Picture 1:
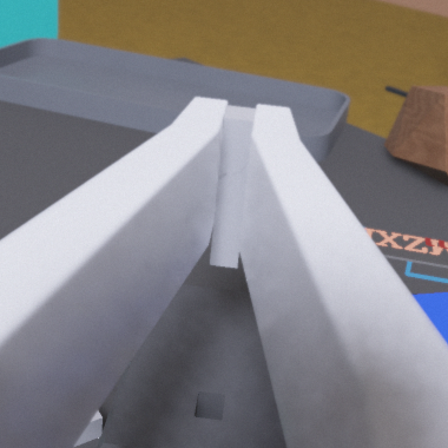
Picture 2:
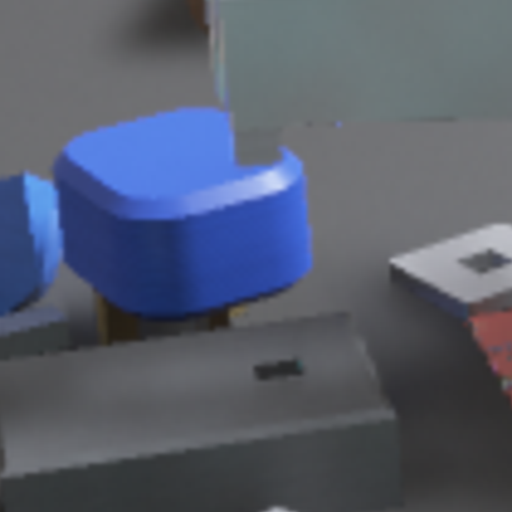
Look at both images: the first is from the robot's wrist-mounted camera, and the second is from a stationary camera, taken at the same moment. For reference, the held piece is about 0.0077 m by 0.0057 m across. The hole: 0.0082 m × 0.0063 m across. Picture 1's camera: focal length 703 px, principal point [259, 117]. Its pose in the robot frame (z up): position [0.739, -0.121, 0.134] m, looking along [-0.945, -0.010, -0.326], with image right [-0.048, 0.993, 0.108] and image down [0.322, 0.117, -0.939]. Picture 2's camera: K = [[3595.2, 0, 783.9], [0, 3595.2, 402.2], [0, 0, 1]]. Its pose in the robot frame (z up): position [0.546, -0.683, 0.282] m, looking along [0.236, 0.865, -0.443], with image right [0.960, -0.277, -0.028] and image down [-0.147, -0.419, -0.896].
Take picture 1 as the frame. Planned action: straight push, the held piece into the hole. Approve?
Yes. It's lined up and straight, so push it straight in.
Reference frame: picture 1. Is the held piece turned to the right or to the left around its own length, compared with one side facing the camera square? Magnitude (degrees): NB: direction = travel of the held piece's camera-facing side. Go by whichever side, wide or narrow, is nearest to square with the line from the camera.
left, 2 degrees
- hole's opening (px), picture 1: [210, 405]
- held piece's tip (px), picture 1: [225, 256]
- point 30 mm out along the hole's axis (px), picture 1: [222, 292]
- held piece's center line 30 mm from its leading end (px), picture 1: [239, 123]
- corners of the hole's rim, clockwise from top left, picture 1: [198, 391], [225, 394], [222, 420], [193, 416]
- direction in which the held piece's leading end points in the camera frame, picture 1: [-0.11, 0.94, 0.33]
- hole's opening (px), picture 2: [279, 369]
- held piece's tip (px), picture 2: [257, 160]
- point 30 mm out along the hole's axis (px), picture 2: [262, 207]
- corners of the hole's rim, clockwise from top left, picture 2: [252, 365], [300, 358], [306, 373], [257, 380]
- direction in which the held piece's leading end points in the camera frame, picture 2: [0.03, 0.90, 0.44]
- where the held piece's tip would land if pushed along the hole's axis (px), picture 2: [278, 370]
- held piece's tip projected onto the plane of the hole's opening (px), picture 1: [209, 404]
